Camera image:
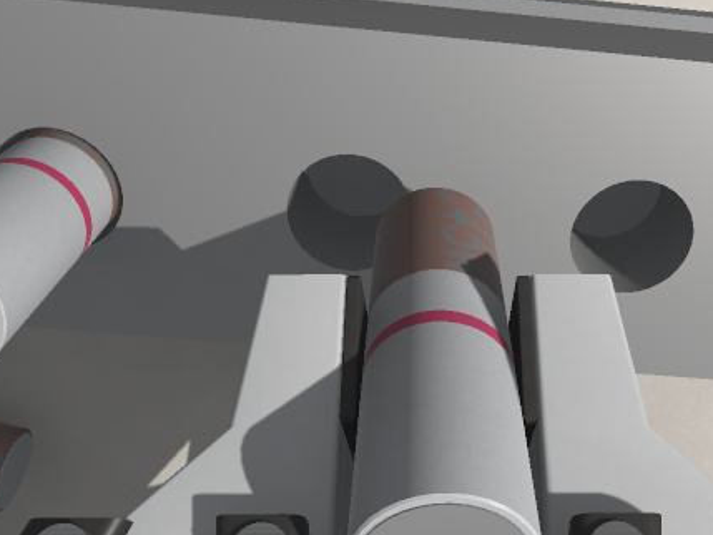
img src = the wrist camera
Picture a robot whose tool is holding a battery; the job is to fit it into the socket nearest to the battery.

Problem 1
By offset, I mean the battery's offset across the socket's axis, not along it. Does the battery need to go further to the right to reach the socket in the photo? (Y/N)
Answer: N
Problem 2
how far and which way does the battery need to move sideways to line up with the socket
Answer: 10.9 mm left
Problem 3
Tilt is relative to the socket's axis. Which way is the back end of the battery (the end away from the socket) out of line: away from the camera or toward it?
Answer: Away from the camera
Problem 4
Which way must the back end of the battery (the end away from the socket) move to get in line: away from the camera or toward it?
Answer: Toward it
